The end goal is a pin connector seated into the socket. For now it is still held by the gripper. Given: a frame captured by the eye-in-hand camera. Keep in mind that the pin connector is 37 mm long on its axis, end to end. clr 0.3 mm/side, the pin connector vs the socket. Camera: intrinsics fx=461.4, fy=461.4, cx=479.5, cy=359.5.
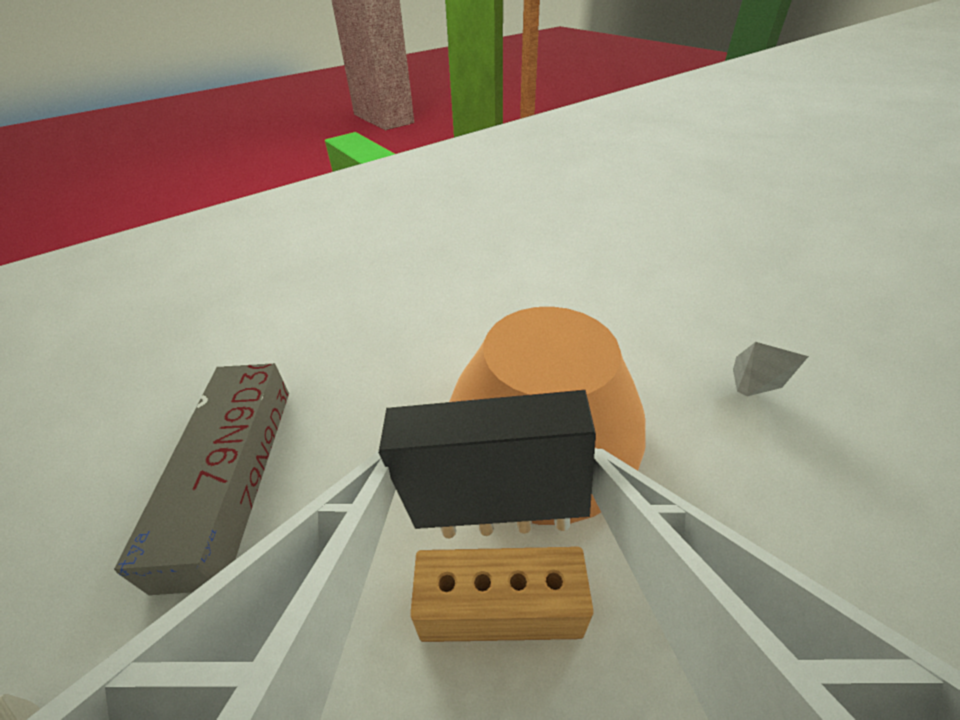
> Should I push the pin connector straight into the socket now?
No. Tilt the pin connector's top 6 degrees right, pivoting on its lower end. Shift the pin connector 0.9 mm left and 5.8 mm to the near side. Then push it straight in.
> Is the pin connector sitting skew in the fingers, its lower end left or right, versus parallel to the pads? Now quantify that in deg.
right, 9 degrees
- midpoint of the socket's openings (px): [500, 581]
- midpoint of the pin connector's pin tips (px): [505, 527]
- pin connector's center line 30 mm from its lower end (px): [489, 443]
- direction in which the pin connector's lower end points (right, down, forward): [0.13, 0.72, 0.69]
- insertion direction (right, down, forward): [0.03, 0.72, 0.69]
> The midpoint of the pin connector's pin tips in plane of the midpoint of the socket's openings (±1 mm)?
no
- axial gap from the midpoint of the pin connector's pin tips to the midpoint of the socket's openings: 13.6 mm
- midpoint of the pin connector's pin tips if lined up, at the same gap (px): [500, 555]
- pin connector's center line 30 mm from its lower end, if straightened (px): [506, 442]
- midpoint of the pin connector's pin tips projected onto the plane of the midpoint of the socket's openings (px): [504, 555]
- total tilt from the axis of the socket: 6 degrees
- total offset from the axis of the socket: 5.9 mm
